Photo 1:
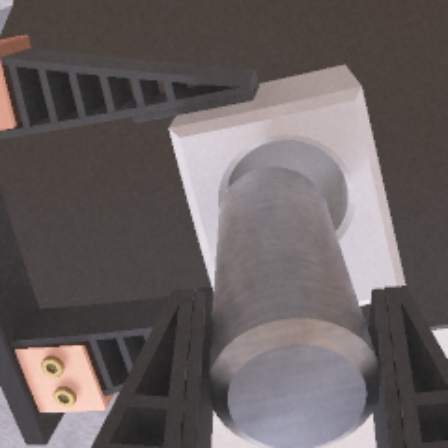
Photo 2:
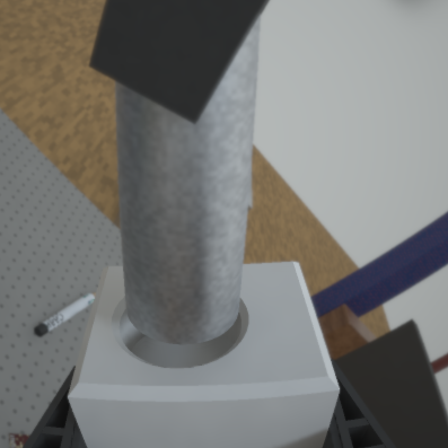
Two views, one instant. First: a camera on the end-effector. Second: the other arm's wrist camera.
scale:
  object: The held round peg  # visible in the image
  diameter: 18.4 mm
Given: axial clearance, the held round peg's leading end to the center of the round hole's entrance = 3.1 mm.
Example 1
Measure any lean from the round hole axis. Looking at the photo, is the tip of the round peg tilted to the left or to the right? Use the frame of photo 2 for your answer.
To the left.

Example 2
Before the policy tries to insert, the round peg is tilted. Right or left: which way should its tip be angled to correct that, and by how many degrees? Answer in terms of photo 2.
Right, 3.3 degrees

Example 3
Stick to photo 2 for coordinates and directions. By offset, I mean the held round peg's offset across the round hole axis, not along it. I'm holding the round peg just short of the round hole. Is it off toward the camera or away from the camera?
It's off toward the camera.
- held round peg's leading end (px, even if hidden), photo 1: (273, 213)
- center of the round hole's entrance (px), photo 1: (287, 200)
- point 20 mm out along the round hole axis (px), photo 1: (290, 241)
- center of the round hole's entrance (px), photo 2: (179, 317)
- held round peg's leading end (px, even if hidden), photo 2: (182, 314)
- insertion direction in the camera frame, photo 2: [0.02, 0.94, 0.34]
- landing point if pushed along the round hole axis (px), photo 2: (183, 327)
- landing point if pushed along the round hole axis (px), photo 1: (272, 207)

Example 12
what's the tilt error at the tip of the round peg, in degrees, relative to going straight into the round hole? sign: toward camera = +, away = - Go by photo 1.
+2.9°

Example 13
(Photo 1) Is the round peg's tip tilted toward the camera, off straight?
Yes.
